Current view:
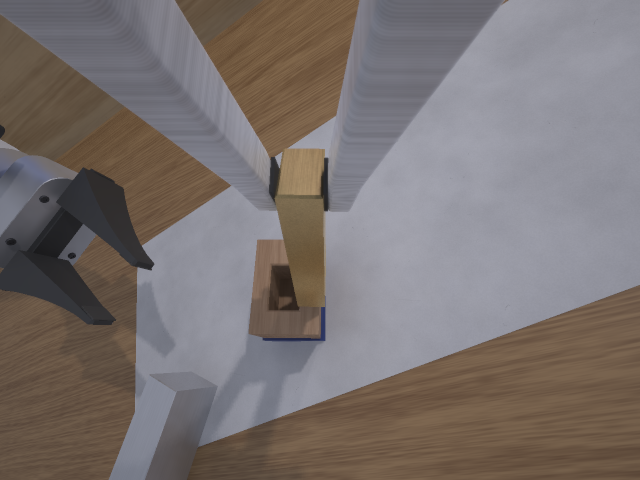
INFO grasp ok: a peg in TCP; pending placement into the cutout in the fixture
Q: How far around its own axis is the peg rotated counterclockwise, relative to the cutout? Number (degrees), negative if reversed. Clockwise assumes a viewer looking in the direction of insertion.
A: -1
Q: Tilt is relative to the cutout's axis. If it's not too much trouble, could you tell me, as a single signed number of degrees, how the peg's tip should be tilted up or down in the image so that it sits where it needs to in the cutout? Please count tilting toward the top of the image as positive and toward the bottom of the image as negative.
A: +14°
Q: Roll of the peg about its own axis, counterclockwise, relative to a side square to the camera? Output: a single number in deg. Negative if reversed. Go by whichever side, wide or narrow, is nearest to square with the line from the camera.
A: -8
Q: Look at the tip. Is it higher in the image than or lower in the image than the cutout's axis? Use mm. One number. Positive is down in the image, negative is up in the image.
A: 1.2
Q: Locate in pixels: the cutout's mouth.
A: [284, 286]
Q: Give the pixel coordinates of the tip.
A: [312, 287]
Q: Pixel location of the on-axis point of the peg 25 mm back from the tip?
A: [310, 267]
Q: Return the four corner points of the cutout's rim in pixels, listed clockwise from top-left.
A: [271, 265], [300, 265], [299, 310], [267, 310]
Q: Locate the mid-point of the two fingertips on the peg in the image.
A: [303, 195]
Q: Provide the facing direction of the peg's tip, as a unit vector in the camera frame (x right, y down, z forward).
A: [0.01, 0.57, 0.82]
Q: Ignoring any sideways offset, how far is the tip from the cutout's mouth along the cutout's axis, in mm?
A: Can't tell exactly from nearly end-on: roughly 0 to 8 mm. A look from the side would settle it.
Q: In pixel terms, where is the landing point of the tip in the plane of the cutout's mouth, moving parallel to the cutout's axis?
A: [312, 288]
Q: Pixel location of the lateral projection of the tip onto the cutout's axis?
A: [284, 285]
